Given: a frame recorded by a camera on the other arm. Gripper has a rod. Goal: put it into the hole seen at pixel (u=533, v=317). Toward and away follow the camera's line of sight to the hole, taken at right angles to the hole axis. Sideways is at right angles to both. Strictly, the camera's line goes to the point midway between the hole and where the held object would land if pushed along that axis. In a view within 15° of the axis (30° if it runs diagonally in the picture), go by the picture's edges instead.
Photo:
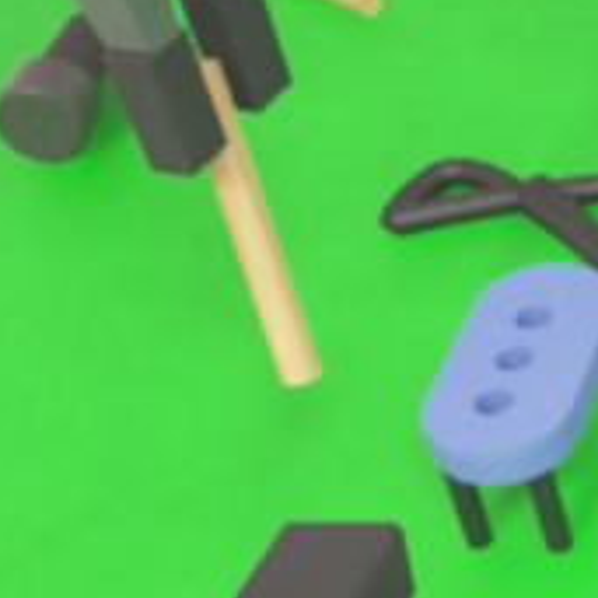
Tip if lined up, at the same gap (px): (525, 290)
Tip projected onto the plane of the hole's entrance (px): (313, 404)
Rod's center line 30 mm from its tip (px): (245, 208)

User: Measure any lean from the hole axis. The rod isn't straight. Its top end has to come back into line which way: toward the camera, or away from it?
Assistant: toward

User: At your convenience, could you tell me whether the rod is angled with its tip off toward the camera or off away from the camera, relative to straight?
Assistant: Toward

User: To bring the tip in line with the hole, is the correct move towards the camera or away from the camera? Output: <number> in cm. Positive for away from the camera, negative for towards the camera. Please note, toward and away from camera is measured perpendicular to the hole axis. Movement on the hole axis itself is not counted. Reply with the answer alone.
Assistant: 0.7

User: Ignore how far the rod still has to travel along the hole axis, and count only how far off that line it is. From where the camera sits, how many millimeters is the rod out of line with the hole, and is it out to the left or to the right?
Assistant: 40 mm, to the left

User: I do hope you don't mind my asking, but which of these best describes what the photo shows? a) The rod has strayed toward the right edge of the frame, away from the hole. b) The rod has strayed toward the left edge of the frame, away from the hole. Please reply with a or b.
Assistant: b
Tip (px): (302, 376)
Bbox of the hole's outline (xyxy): [514, 306, 552, 329]
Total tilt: 16.5 degrees
